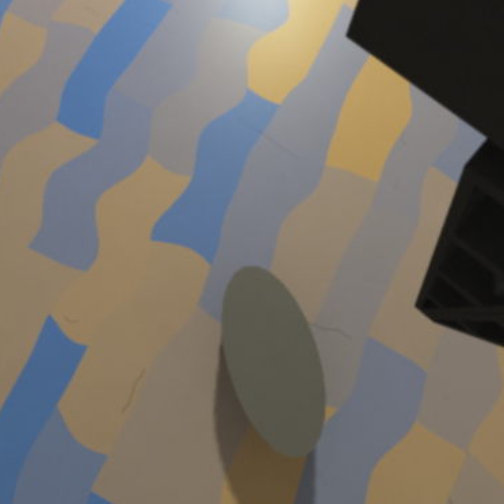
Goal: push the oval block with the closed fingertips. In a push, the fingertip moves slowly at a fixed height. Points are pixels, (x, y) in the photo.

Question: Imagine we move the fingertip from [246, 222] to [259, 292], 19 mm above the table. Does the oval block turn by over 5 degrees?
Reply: No
